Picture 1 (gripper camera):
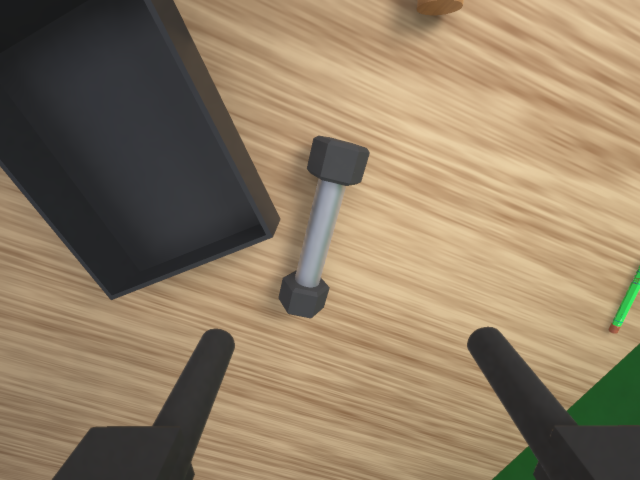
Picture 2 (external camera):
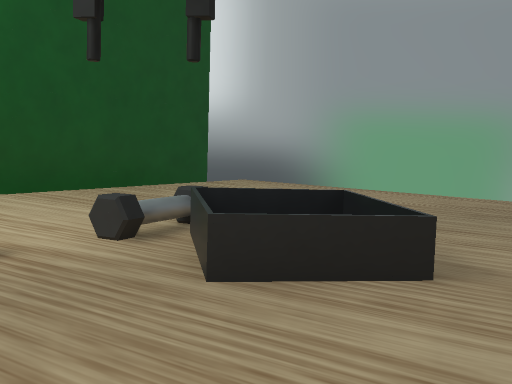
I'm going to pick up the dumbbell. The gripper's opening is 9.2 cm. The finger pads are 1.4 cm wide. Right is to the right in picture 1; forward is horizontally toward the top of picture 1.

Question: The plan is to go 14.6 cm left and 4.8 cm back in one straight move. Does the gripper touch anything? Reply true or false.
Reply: false
